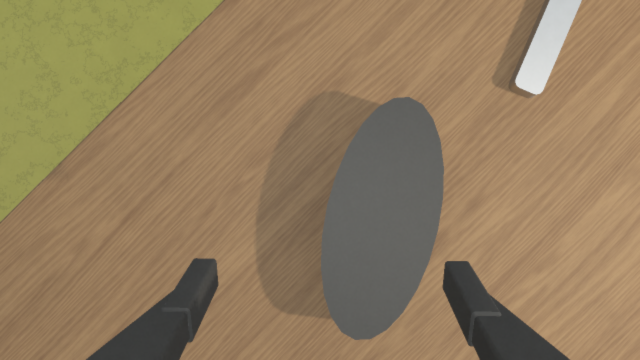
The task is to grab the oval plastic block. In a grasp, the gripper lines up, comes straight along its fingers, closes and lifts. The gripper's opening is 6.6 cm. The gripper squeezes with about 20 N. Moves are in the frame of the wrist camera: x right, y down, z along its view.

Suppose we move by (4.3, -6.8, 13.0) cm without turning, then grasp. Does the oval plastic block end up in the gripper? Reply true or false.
false
